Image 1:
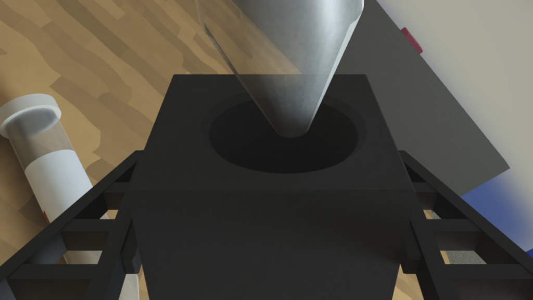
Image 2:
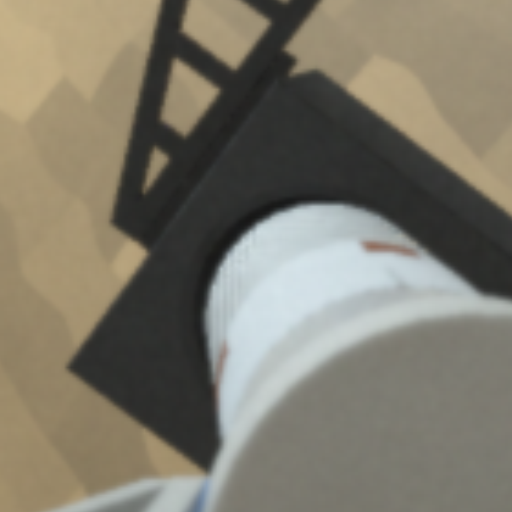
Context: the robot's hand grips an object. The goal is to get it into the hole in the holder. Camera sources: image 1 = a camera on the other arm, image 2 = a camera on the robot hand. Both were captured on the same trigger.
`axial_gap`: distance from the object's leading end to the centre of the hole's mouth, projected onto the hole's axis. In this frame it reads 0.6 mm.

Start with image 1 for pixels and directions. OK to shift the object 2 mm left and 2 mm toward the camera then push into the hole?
No. That move goes the wrong way. Tilt the object's back end 6 deg right and 6 deg away from the camera, pivoting on its tip. Move the object 2 mm left and 2 mm away from the camera. Then slide it straight in.
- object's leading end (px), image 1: [292, 127]
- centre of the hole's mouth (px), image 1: [283, 124]
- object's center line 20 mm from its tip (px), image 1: [282, 28]
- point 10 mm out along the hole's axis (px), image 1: [284, 76]
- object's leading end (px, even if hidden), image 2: [309, 295]
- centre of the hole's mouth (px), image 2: [310, 315]
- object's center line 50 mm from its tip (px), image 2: [347, 361]
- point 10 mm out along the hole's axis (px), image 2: [303, 327]
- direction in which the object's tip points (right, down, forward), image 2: [-0.08, -0.20, 0.98]
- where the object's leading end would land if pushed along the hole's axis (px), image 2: [310, 294]
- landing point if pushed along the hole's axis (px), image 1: [292, 130]
